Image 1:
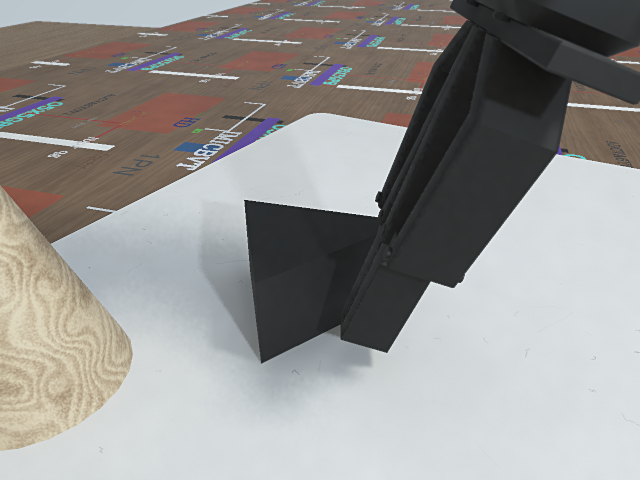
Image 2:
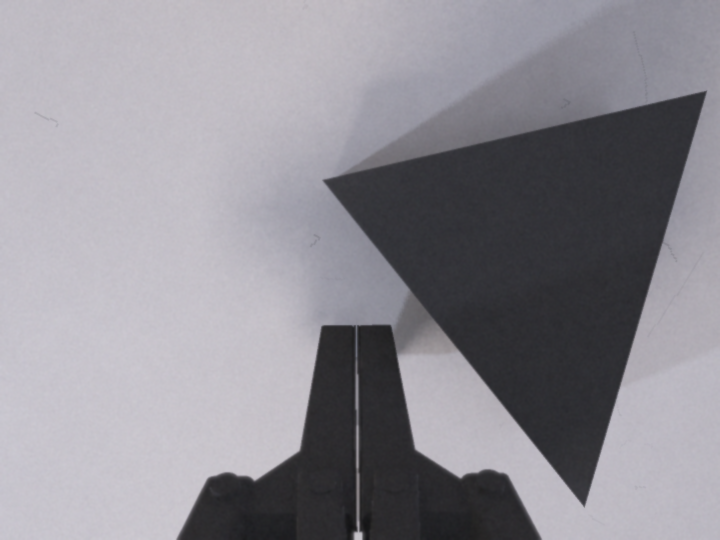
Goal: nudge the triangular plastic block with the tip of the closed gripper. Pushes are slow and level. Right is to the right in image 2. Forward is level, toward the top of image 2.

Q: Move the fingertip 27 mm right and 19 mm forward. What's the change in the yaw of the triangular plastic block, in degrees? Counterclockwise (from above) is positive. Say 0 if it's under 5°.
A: 0

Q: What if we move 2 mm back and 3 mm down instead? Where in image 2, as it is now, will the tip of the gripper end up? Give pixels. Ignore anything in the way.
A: [356, 365]

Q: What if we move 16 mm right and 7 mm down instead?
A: [422, 353]

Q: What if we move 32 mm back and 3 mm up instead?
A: [356, 495]
